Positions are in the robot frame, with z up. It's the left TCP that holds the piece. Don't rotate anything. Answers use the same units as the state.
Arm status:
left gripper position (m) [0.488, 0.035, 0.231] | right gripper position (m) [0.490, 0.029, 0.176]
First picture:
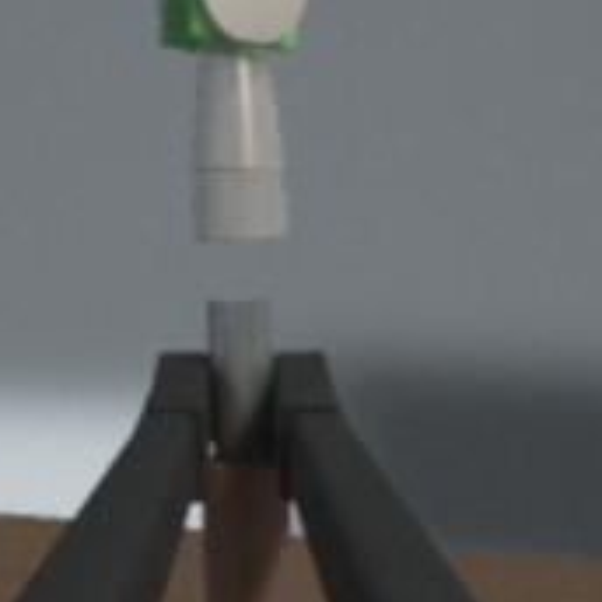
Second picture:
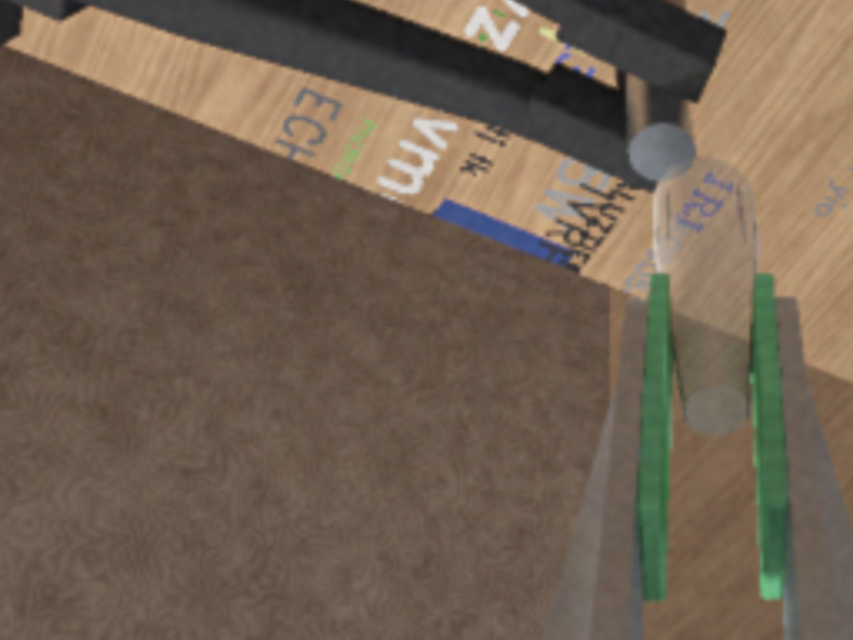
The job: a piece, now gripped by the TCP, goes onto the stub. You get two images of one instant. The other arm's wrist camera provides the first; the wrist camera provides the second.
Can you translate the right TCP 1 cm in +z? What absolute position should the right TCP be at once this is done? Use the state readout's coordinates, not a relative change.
[0.490, 0.029, 0.186]
